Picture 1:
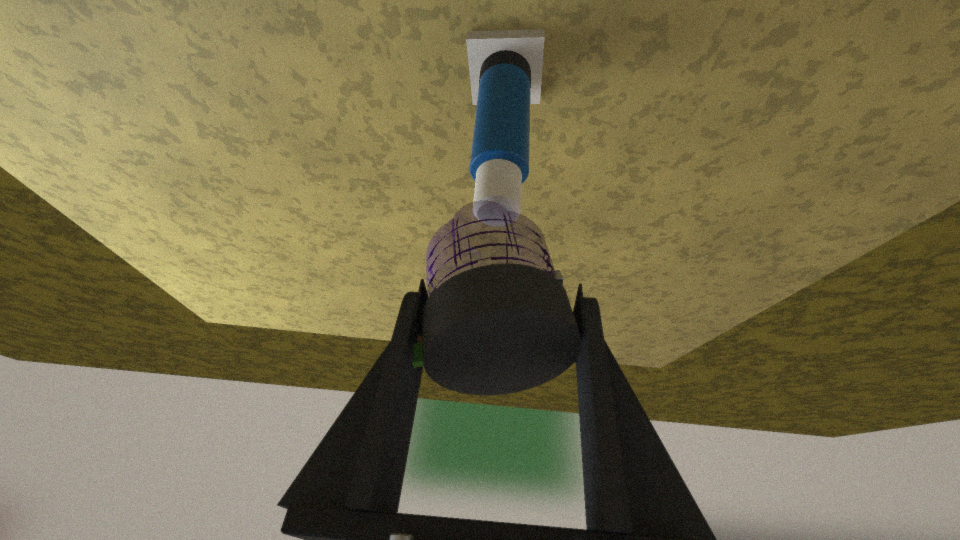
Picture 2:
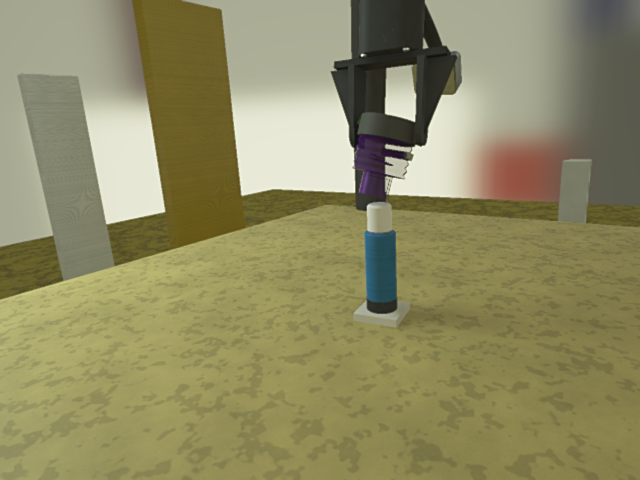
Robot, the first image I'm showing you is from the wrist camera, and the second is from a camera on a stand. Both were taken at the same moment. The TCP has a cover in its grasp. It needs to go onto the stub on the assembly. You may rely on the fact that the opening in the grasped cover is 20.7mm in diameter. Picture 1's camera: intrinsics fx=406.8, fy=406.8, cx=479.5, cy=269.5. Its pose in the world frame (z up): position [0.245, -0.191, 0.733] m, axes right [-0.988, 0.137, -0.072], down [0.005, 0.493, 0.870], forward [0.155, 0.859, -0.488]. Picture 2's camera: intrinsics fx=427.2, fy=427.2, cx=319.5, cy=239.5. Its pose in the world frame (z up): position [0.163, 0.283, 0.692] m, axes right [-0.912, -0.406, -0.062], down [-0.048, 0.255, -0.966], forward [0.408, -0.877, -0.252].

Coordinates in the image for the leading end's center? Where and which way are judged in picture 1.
(481,224)
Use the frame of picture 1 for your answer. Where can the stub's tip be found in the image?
(496,215)
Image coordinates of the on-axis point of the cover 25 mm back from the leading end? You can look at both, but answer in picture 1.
(488,268)
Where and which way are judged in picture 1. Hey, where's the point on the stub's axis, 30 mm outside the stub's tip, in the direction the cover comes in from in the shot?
(492,278)
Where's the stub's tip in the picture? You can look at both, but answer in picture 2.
(379,203)
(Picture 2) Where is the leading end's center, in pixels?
(373,196)
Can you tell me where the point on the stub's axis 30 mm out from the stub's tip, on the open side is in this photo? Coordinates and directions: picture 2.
(378,167)
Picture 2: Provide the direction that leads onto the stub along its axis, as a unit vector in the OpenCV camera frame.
[0.06, 0.97, 0.25]
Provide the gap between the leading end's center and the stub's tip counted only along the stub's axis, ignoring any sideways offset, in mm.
6
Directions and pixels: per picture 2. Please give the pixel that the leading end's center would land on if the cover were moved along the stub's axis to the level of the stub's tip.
(373,203)
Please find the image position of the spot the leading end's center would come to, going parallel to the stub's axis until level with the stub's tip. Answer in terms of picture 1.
(482,212)
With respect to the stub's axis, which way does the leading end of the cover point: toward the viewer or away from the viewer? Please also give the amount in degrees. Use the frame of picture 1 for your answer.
14° away
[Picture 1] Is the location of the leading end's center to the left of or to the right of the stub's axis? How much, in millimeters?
6 mm left
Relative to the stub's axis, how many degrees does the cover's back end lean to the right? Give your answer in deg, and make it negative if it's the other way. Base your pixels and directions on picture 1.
+10
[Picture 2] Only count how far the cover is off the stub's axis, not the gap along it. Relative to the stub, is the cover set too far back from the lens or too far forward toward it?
Too far back from the lens, 4 mm.
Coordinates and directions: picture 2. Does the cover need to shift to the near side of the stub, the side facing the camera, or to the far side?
near
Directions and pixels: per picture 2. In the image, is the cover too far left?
Yes
